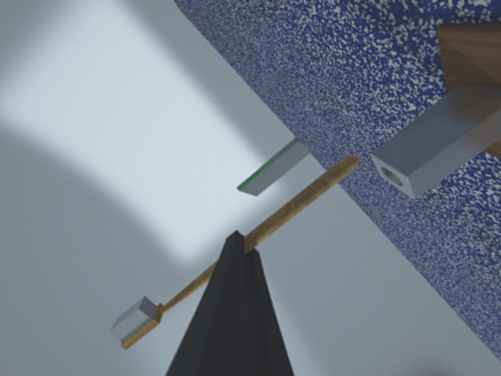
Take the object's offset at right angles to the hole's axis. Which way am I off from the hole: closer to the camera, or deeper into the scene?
Deeper into the scene.
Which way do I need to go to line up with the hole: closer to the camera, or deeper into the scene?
Closer to the camera.
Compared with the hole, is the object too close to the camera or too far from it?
Too far
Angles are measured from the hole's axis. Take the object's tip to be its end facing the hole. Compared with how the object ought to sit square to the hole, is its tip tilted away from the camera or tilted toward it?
Away from the camera
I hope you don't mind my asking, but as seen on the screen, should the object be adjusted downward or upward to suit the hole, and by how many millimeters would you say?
Downward, 14.7 mm
